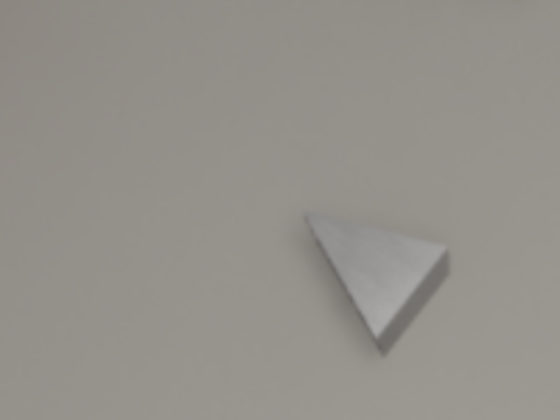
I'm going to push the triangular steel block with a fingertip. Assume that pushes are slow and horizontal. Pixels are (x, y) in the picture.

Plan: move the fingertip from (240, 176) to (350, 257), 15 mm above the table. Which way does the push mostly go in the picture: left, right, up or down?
right

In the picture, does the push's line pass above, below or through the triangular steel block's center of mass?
Through it

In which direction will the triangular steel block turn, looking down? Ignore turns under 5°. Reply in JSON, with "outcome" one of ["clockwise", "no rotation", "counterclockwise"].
{"outcome": "no rotation"}
